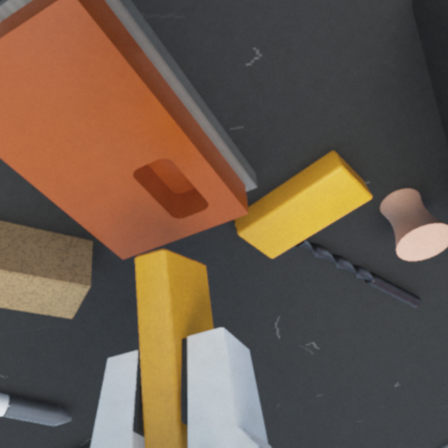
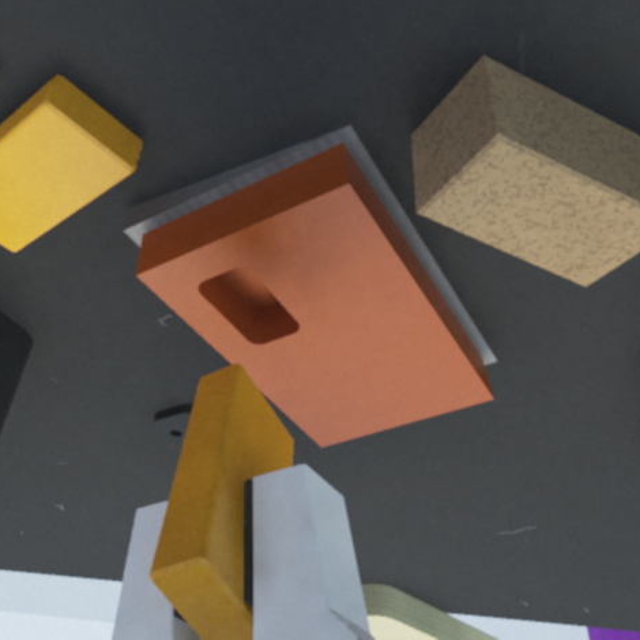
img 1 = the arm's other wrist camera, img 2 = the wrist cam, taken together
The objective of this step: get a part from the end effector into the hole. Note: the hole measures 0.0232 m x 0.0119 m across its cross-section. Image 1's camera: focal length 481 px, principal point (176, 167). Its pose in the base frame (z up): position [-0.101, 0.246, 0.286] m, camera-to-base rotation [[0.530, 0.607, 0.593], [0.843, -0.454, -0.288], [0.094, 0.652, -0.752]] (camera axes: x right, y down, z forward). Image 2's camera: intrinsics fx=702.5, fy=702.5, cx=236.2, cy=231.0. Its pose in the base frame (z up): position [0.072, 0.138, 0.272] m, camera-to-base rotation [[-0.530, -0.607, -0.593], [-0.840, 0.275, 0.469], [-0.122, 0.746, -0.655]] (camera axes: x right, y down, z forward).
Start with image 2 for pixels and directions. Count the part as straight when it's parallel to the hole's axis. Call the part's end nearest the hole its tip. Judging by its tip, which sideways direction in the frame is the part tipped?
Right

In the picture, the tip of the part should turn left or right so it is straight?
left

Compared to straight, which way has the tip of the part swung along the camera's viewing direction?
Away from the camera
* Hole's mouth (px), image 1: (171, 190)
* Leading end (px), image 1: (171, 260)
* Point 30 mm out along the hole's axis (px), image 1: (169, 288)
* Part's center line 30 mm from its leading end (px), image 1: (184, 400)
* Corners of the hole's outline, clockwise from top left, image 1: (128, 172), (167, 155), (212, 207), (176, 221)
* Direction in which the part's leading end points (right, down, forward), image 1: [-0.09, -0.89, 0.45]
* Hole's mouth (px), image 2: (250, 308)
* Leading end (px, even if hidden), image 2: (247, 409)
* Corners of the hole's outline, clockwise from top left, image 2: (192, 285), (245, 263), (304, 329), (254, 347)
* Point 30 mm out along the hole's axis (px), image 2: (250, 448)
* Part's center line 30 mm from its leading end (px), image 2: (225, 555)
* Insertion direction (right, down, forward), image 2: [0.01, -0.70, 0.71]
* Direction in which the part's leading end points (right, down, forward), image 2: [0.12, -0.44, 0.89]
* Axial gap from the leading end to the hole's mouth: 22.5 mm
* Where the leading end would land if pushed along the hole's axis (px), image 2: (248, 309)
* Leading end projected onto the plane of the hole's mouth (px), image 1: (173, 190)

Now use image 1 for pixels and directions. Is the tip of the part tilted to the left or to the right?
The tip is tilted to the left.
